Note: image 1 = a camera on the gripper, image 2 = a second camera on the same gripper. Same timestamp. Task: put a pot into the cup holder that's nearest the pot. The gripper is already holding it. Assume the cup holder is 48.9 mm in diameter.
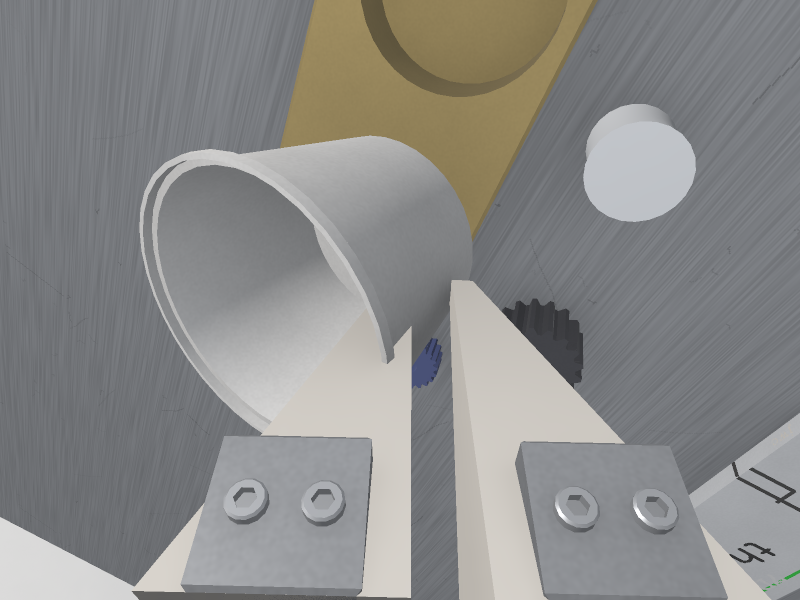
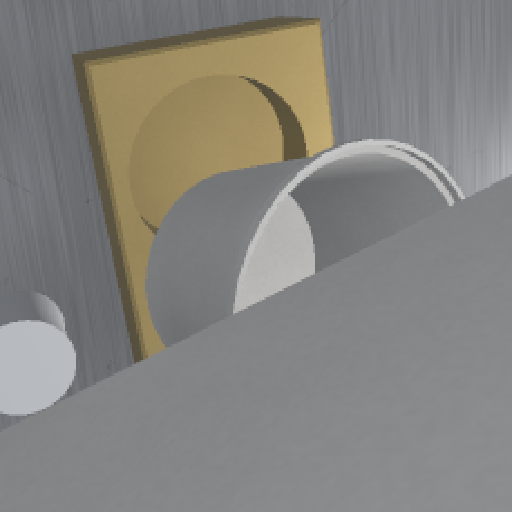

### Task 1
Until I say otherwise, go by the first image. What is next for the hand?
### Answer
Swing the pot's back end 18 degrees right, pivoting on its leading end. Shift the pot 13.5 mm left and 11.3 mm down in the image. Then slide it straight in.
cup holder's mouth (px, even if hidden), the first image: (372, 219)
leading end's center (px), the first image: (385, 234)
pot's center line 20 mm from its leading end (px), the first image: (331, 269)
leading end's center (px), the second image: (237, 272)
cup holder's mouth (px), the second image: (221, 168)
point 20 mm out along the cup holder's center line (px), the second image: (247, 186)
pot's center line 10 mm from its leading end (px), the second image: (263, 279)
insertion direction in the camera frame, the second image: [-0.30, -0.20, 0.93]
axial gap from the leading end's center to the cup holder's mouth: 31.1 mm
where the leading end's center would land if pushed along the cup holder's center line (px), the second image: (199, 230)
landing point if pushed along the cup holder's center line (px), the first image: (417, 187)
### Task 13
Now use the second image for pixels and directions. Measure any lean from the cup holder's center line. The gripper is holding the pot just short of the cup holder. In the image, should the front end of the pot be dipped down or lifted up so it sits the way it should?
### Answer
up
